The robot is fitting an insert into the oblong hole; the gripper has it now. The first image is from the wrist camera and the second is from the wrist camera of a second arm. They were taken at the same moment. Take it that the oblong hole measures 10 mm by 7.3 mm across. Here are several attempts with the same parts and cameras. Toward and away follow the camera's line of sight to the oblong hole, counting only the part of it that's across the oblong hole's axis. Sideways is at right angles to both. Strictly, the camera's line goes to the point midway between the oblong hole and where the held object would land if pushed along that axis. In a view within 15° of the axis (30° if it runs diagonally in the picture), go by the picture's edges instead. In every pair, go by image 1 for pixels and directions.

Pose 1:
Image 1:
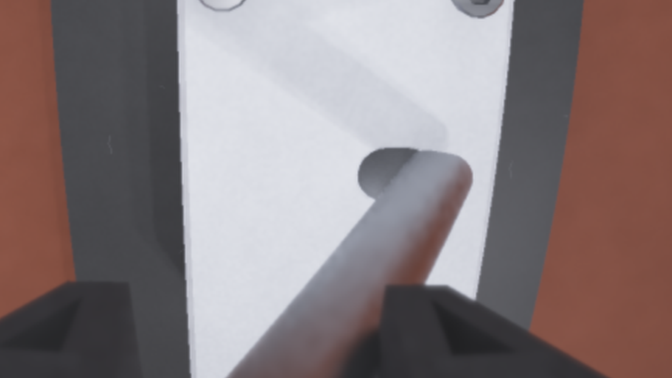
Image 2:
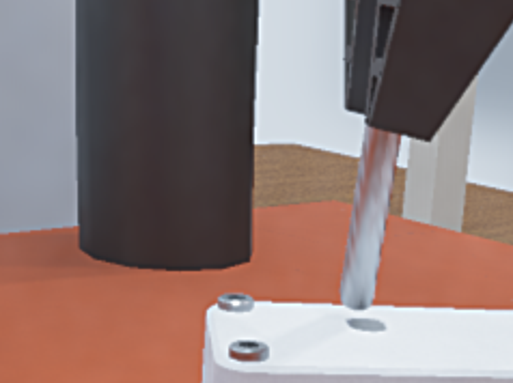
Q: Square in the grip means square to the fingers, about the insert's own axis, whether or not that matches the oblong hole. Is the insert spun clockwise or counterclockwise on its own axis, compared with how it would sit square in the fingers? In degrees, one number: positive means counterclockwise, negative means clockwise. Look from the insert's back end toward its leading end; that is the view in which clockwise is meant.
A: 0
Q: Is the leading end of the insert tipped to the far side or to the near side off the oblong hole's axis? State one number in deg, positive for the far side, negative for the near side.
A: 15

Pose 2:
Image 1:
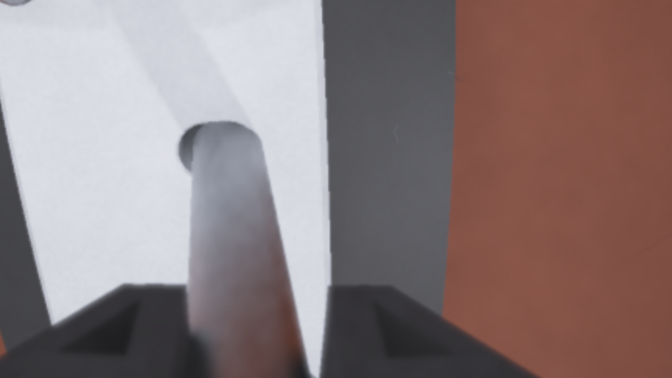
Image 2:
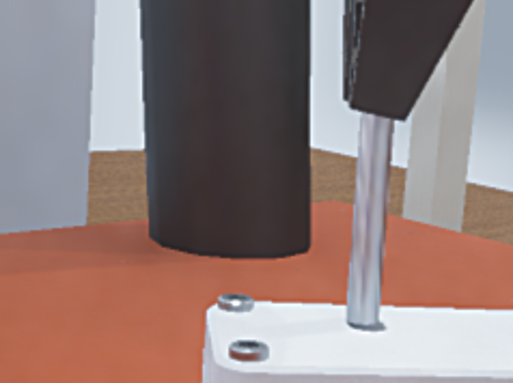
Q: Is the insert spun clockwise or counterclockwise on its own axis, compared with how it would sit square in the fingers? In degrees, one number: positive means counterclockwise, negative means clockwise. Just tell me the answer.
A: -16
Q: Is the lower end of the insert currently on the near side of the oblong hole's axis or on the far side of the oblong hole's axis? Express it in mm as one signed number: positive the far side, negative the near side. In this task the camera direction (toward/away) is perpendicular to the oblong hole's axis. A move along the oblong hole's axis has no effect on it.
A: -1
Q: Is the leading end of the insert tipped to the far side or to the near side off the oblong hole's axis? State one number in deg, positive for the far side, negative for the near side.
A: 1

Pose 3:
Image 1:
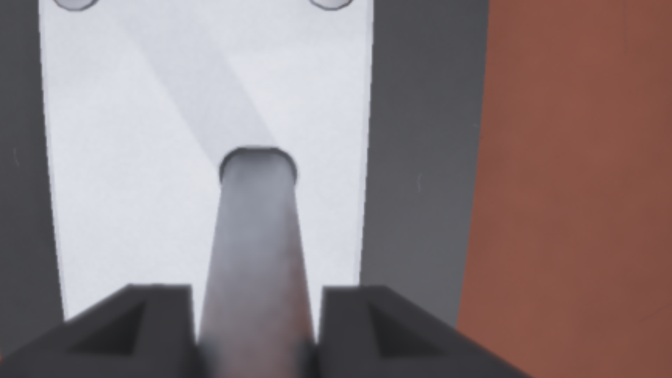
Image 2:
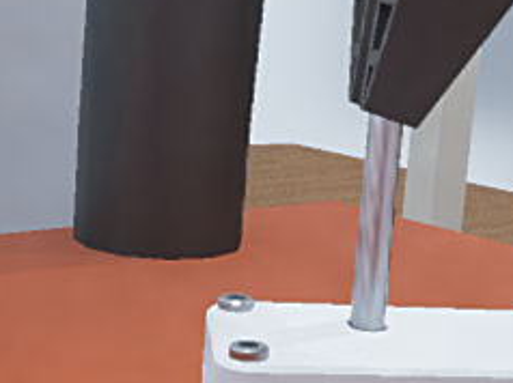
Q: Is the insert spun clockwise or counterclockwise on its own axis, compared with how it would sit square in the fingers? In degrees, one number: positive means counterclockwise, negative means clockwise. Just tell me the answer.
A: 0
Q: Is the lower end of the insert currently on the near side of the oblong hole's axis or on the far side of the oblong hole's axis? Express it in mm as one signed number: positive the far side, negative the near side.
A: 0
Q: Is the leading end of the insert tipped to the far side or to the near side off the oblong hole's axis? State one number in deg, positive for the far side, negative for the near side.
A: 0

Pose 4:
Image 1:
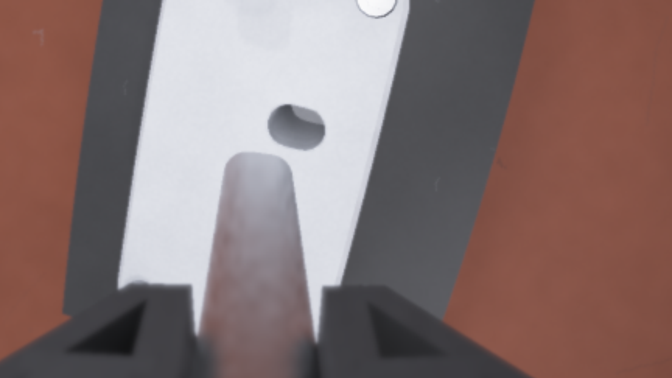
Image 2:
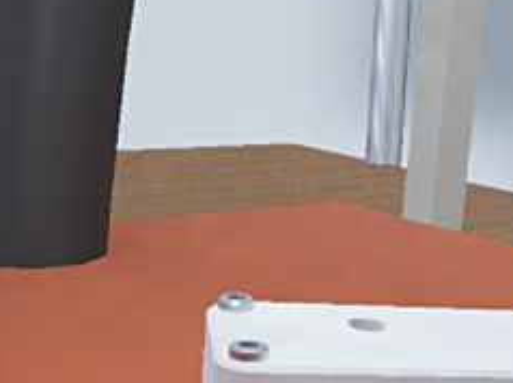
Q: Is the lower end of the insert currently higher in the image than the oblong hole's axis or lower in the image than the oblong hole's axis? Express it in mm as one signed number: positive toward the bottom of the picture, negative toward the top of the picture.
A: 0
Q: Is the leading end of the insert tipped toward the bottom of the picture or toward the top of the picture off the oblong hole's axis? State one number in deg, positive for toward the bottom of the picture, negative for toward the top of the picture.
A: -3
